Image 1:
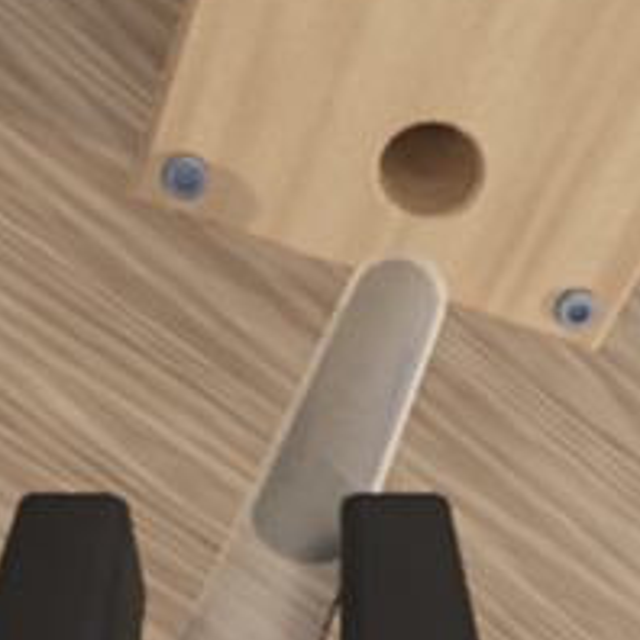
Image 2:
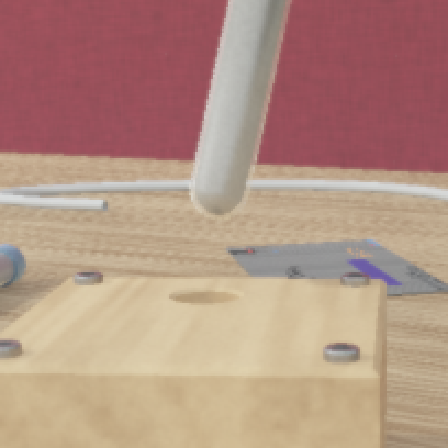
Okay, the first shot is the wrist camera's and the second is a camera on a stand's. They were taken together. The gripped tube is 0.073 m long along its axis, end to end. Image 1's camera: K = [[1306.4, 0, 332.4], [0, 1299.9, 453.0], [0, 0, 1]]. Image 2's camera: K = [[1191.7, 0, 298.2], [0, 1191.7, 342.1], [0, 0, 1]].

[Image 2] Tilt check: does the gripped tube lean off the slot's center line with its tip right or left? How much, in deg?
14° left
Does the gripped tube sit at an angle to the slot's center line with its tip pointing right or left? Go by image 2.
left
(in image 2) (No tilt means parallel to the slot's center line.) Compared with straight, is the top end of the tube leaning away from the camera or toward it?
Away
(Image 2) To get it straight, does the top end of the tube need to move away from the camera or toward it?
Toward
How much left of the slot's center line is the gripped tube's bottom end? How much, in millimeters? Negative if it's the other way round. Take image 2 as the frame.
-1.6
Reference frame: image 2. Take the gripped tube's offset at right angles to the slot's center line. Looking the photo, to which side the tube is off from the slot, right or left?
Right
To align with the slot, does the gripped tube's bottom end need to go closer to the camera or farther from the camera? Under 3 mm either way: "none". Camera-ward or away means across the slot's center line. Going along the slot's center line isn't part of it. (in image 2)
closer
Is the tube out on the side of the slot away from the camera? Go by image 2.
Yes
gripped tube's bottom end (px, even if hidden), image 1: (406, 273)
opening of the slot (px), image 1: (429, 172)
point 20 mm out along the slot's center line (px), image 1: (441, 258)
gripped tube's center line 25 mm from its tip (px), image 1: (347, 414)
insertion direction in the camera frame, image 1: [0.00, -0.60, 0.80]
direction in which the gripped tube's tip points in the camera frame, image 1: [0.26, -0.63, 0.74]
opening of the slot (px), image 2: (206, 295)
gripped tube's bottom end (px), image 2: (213, 218)
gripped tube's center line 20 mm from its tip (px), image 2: (237, 104)
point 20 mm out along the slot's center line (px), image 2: (202, 178)
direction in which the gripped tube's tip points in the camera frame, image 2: [-0.22, 0.97, 0.13]
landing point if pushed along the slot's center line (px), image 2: (215, 287)
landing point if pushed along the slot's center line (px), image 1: (401, 221)
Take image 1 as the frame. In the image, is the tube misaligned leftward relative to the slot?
Yes
